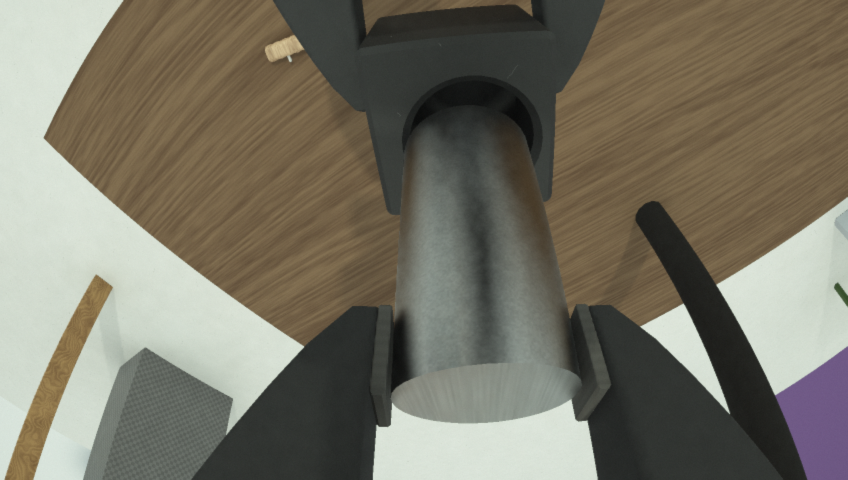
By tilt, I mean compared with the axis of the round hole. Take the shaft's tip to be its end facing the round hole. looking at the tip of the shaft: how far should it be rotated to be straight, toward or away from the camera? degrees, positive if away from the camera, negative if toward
+10°
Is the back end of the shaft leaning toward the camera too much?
No
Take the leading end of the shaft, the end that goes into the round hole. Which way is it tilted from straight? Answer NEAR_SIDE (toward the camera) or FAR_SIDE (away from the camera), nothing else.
NEAR_SIDE
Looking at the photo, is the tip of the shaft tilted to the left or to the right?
To the right.
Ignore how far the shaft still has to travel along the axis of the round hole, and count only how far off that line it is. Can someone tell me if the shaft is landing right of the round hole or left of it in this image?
It's landing left of it.
